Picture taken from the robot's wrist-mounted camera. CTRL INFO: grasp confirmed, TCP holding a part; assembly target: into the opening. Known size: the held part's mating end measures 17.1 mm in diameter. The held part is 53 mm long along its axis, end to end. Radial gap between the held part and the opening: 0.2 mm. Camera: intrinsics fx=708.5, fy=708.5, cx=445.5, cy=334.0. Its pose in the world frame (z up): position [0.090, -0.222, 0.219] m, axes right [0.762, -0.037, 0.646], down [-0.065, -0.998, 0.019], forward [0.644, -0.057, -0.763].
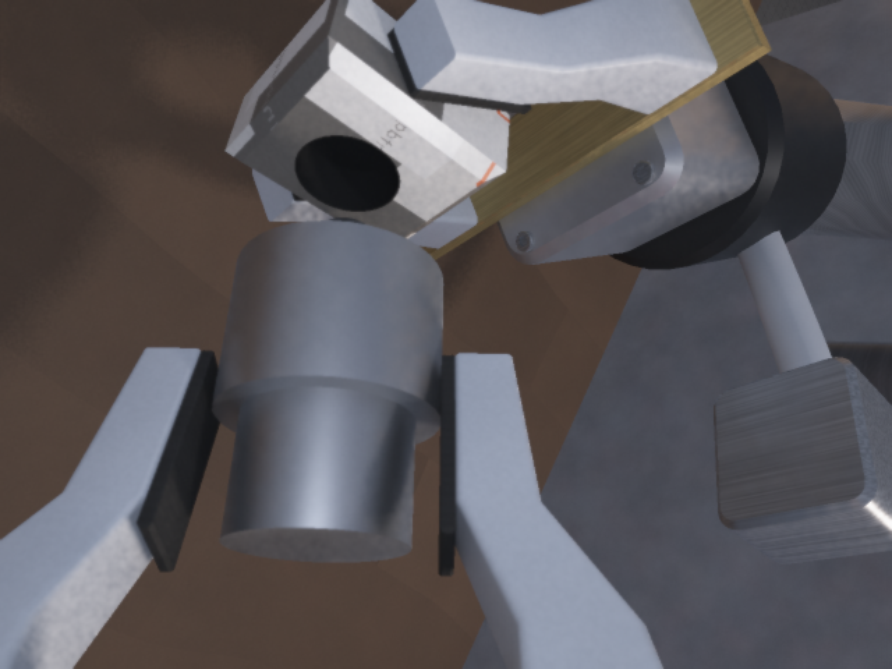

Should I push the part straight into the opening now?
Not yet. Swing the part's tail end 6° to the left and 4° toward the viewer, pivoting on its tip. Shift the part 2 mm to the left and 9 mm toward the viewer. Then slide it straight in.
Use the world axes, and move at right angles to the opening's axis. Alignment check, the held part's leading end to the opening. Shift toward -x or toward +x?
-x
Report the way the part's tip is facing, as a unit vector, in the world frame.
[0.36, 0.86, -0.35]
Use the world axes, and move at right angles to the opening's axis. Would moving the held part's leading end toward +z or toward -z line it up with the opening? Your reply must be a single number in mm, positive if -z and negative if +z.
-6
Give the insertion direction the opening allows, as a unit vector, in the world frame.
[0.46, 0.81, -0.36]
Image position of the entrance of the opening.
(347, 175)
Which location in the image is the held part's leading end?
(346, 232)
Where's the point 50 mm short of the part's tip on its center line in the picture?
(319, 527)
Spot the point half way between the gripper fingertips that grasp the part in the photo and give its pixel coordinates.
(331, 376)
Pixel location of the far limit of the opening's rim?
(340, 209)
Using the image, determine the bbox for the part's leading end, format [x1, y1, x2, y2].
[321, 217, 370, 245]
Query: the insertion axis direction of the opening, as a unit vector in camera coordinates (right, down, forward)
[0.09, -0.85, 0.52]
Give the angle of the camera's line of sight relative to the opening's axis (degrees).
47°
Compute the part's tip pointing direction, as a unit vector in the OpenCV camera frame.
[0.01, -0.89, 0.45]
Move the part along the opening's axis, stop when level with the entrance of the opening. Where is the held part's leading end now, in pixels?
(350, 211)
